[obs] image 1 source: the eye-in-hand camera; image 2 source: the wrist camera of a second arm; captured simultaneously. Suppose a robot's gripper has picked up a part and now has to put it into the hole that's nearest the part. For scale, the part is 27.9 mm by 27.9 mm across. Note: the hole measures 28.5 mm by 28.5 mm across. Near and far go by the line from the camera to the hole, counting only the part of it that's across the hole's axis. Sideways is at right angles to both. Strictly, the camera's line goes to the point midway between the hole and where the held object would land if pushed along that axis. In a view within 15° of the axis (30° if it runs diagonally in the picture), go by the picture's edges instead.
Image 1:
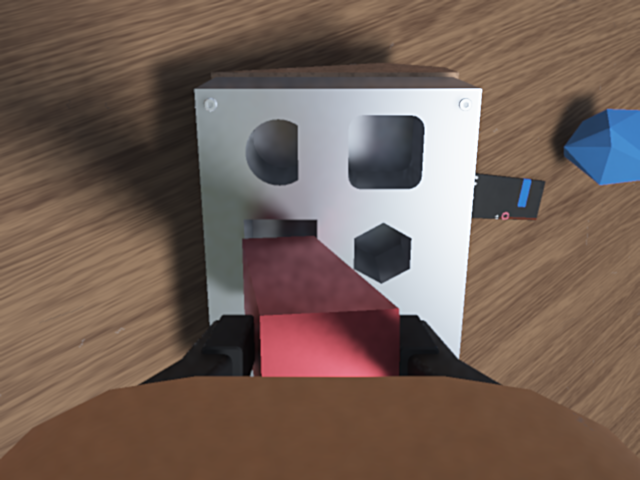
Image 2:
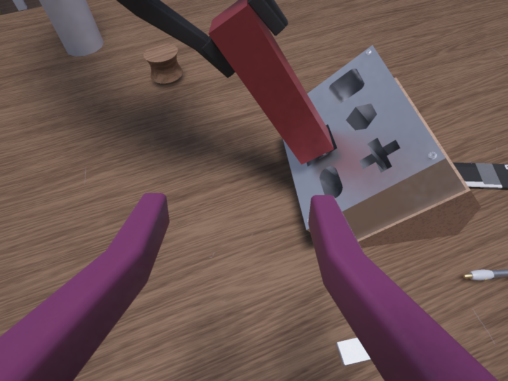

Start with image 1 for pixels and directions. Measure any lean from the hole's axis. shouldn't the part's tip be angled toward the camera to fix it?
yes

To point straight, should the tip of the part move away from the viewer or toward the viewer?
toward

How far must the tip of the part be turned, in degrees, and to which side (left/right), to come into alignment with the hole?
7 degrees, right

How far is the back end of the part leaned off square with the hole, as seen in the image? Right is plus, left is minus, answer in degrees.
7°

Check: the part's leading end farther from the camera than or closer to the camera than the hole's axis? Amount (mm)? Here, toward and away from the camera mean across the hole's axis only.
5.6 mm farther

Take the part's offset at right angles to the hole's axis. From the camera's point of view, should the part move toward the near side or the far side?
Toward the near side.

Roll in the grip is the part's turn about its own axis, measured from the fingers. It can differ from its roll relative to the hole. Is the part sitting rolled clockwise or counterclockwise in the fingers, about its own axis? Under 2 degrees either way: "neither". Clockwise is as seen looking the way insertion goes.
neither
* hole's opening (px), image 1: (281, 253)
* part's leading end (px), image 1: (279, 272)
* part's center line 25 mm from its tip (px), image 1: (285, 285)
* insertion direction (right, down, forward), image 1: [0.00, -0.33, 0.94]
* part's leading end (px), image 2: (315, 146)
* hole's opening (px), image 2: (317, 145)
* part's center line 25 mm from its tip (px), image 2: (300, 124)
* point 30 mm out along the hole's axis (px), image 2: (297, 126)
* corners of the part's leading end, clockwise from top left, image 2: (298, 144), (328, 129), (333, 149), (301, 164)
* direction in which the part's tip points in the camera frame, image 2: [0.55, 0.62, 0.56]
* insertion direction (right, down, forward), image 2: [0.66, 0.40, 0.63]
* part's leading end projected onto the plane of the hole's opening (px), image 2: (319, 150)
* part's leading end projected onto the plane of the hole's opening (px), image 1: (280, 266)
